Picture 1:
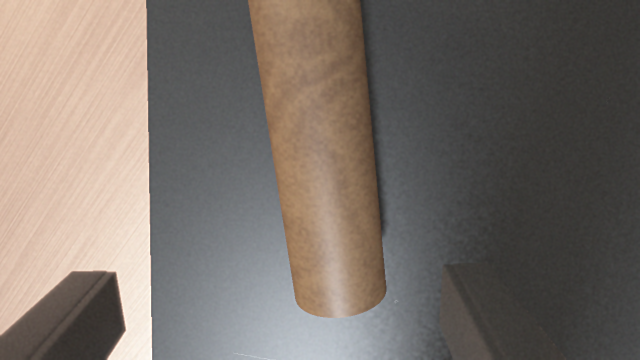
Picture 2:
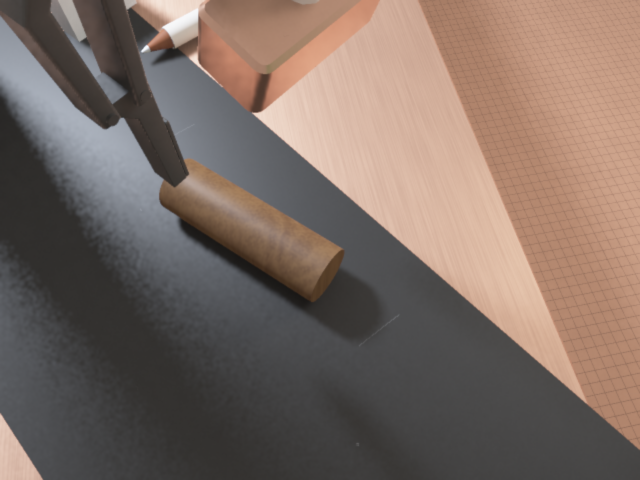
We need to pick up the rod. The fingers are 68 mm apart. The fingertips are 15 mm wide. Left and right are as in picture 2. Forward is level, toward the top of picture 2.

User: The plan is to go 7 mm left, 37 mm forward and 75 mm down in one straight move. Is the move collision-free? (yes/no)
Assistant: no
